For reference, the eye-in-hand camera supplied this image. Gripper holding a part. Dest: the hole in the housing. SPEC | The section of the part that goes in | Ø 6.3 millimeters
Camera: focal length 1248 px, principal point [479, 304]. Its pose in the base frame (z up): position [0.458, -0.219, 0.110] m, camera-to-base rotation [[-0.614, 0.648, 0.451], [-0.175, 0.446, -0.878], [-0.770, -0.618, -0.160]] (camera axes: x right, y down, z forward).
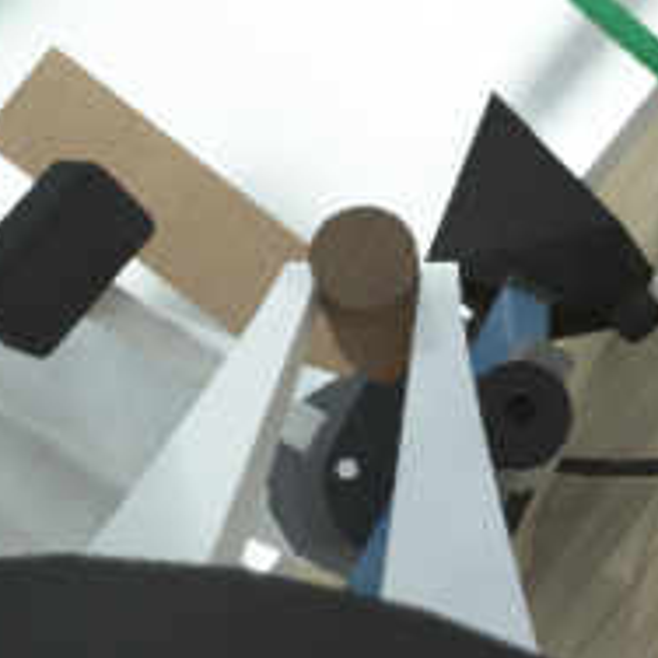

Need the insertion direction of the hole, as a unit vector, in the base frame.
[0.64, -0.68, -0.35]

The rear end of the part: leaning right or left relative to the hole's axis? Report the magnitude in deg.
0 degrees

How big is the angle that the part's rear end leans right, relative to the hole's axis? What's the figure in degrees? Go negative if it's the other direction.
0

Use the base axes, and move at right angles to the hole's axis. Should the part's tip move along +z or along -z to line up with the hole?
-z

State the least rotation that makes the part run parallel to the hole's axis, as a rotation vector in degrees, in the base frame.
[0, 0, 0]

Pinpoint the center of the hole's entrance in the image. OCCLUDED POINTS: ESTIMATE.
[520, 410]

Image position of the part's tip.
[387, 365]

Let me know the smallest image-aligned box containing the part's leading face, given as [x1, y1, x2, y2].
[368, 347, 405, 382]

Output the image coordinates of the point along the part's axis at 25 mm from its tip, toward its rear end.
[377, 318]

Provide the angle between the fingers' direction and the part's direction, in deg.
39

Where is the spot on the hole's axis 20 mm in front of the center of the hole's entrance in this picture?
[525, 383]

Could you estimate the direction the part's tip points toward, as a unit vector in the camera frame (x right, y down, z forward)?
[-0.01, 0.33, 0.95]

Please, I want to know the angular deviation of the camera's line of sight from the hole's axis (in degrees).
14

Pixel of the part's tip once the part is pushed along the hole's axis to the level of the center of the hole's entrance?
[397, 415]
